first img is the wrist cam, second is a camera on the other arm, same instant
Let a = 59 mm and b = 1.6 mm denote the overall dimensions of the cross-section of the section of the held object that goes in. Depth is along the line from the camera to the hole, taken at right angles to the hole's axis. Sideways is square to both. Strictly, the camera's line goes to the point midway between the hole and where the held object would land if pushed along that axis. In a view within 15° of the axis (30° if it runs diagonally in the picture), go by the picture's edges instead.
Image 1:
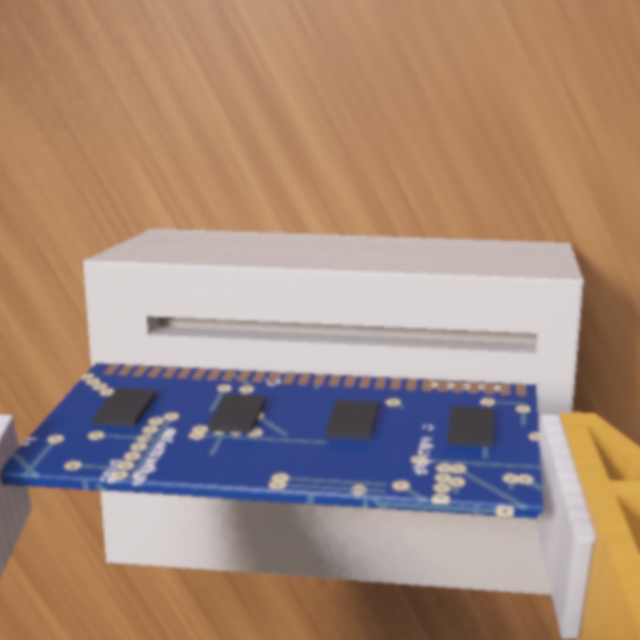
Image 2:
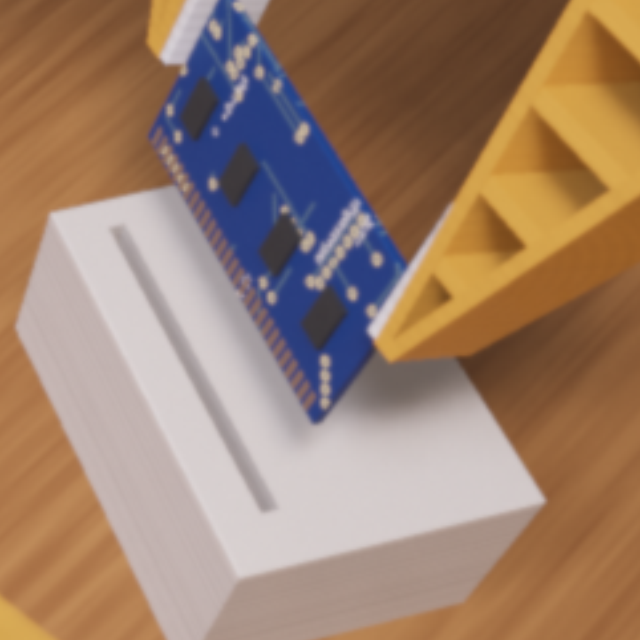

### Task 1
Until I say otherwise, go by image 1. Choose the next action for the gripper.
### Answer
Swing the held object's rear end 3.8° left and 6.4° toward the camera, pivoting on its leading end. Then push it straight in.
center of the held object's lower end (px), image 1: (311, 377)
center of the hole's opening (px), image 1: (337, 334)
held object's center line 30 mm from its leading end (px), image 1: (263, 492)
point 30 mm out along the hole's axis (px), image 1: (301, 393)
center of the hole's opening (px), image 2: (189, 361)
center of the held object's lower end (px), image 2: (229, 273)
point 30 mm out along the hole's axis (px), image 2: (242, 244)
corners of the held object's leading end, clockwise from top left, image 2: (149, 141), (158, 140), (318, 419), (309, 420)
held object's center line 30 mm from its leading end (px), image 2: (315, 134)
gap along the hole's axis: 23.1 mm
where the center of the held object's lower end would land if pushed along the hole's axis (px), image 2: (190, 361)
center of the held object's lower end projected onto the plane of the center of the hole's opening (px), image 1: (337, 334)
